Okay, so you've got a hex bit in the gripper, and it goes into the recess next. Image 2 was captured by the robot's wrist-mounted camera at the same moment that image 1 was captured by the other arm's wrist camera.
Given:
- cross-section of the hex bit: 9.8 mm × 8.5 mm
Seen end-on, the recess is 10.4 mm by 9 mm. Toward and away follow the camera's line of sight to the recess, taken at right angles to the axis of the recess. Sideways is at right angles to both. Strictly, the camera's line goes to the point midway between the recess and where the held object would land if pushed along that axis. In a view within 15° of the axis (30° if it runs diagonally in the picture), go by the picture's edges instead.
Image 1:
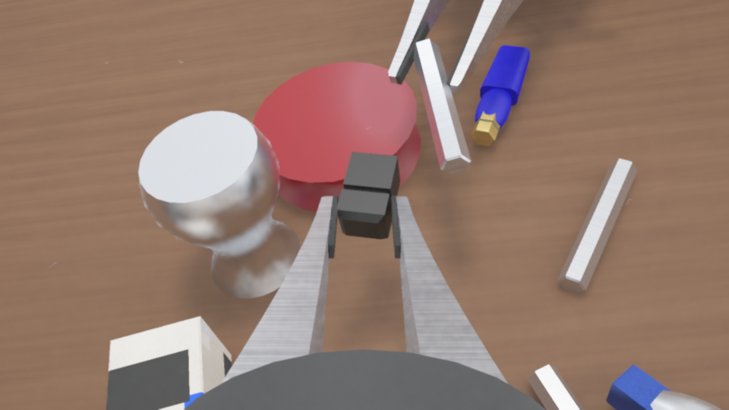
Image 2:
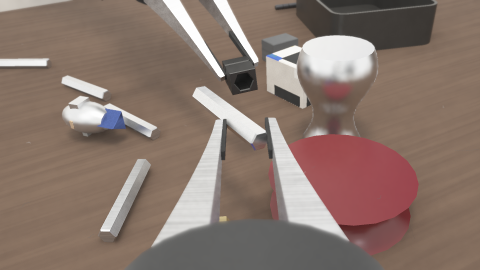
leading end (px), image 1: (456, 166)
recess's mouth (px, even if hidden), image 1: (376, 165)
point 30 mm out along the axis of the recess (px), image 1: (393, 96)
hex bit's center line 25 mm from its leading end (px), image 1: (441, 111)
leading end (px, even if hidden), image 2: (200, 94)
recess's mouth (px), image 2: (243, 81)
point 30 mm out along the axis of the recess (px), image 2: (257, 104)
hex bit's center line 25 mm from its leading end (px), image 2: (222, 111)
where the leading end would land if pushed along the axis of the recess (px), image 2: (199, 92)
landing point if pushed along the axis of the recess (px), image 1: (455, 173)

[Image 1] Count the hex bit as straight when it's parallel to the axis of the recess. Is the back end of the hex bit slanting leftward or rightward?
It slants leftward.

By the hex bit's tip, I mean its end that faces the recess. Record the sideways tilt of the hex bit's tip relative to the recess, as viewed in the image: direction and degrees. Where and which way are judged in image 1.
Right, 17°

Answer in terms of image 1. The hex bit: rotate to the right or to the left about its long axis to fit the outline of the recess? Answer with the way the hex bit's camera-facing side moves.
right

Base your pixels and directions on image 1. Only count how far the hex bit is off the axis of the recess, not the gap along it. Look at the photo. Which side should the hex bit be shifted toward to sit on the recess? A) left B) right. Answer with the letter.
A

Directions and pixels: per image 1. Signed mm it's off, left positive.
-24 mm

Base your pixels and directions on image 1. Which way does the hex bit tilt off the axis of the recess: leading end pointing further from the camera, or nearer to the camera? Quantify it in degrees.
6 degrees nearer

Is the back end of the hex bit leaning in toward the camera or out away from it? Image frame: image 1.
away

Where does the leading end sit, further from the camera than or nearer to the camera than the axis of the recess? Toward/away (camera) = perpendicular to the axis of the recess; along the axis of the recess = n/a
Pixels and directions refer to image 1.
nearer

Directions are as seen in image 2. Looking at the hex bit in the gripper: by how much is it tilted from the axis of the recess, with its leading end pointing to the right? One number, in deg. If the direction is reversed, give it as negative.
-17

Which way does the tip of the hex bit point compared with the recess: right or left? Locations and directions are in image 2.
Left

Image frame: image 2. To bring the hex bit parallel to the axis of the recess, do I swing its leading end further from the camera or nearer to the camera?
further
